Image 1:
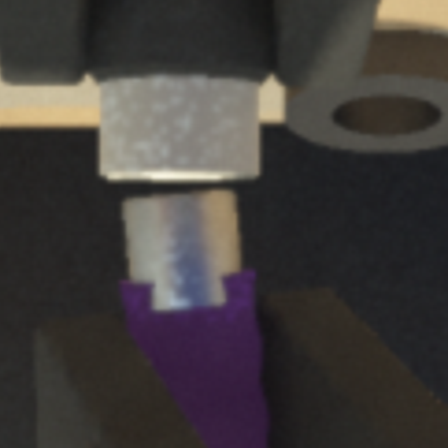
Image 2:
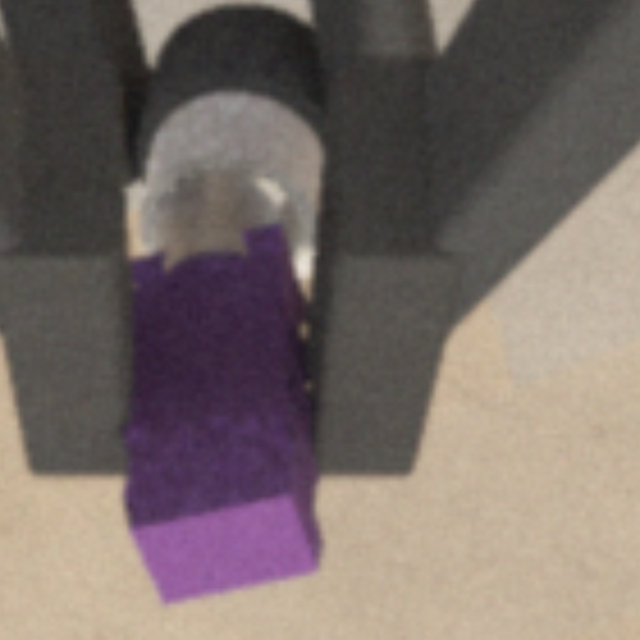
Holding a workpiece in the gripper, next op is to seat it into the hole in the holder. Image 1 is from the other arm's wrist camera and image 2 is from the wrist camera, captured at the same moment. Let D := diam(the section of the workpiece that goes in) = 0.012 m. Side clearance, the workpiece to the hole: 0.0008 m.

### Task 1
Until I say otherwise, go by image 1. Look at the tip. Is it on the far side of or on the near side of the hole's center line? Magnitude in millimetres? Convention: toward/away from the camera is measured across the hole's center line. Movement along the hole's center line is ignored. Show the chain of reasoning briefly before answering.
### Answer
Image 1: tip at (178, 194), hole at (179, 175)
Image 2: tip at (218, 224), hole at (229, 232)
Let g be the gap along the axis, d the offset away from image 1's camera, and s the offset to the right in image 1
s ≈ -0.1 mm
In image 1 it looks 2.0 mm out along the axis: 1.0 g + 0.04 d = 2.0
In image 2 it looks -0.6 mm out along the axis: 0.6 g + 0.73 d - 0.32 s = -0.6
Solving: g = 2.1 mm, d = -2.6 mm
Answer: Near side, 2.6 mm
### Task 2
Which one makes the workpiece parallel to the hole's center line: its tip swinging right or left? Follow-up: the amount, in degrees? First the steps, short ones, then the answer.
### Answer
Tip at (178, 194)
20 mm back along its center line: (196, 379)
If it were straight, that would be at (178, 380)
The difference has a component of 18.1 px right
At about 9.2 px/mm, that's 18.1 / 9.2 = 2.0 mm
Its rear end leans asin(2.0 / 20) = 6° that way, so its tip points left
Answer: Right, 6 degrees
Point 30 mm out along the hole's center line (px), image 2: (199, 445)
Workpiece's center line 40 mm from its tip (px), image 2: (224, 524)
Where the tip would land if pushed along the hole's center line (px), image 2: (220, 210)
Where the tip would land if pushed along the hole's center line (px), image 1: (178, 174)
